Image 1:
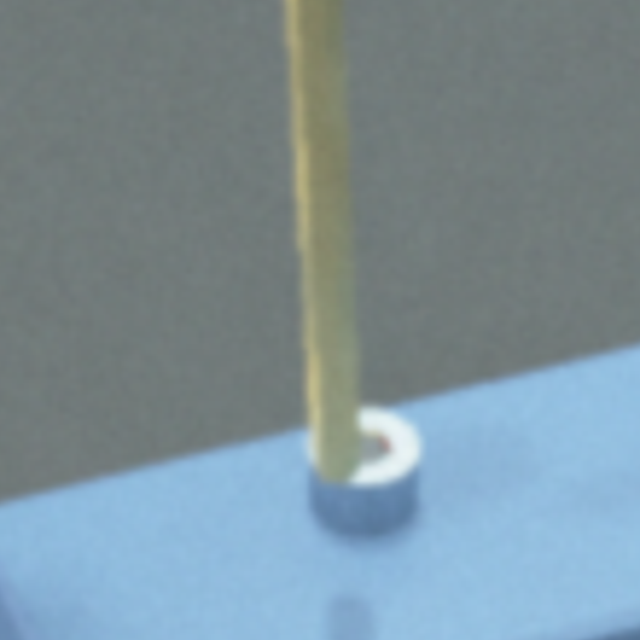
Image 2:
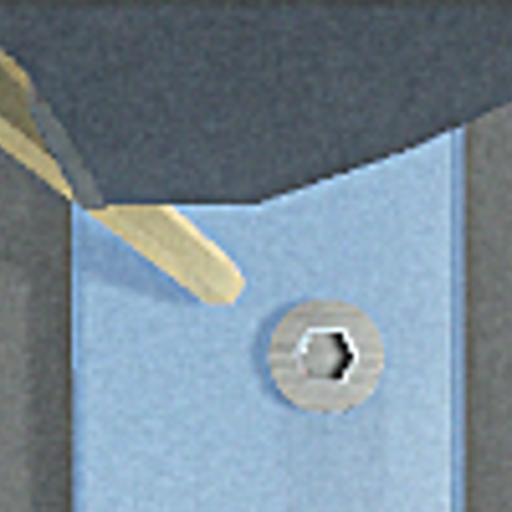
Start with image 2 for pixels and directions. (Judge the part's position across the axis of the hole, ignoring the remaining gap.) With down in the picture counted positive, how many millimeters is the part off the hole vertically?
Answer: -4 mm
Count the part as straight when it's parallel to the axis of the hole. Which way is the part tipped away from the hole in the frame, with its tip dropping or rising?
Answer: dropping
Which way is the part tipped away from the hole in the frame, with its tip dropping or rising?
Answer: dropping
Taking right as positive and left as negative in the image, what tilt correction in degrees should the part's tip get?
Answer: -6°
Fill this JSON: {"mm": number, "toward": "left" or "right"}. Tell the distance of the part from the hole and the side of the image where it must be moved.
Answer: {"mm": 7, "toward": "right"}
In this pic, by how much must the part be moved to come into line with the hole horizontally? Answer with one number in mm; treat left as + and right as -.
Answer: -7 mm
